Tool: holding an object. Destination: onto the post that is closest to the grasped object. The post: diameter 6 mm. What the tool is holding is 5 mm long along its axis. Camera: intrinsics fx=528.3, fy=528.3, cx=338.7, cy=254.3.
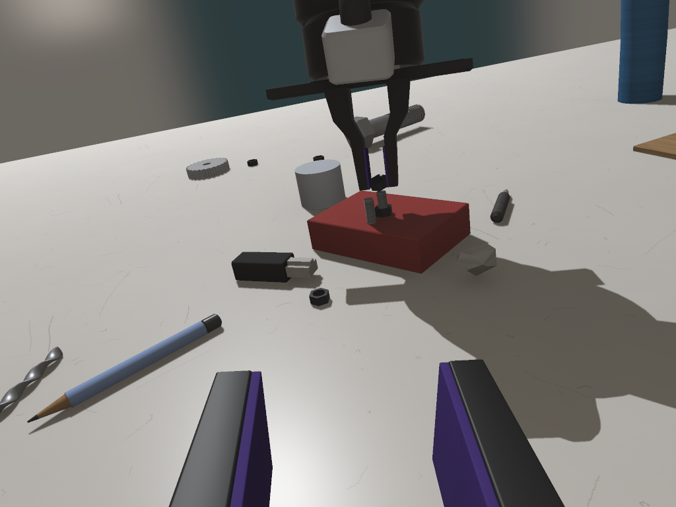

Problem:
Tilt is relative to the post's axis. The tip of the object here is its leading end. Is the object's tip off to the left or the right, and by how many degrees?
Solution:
The right, 13.3°

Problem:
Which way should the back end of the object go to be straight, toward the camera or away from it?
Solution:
Away from the camera, by 13.7°.
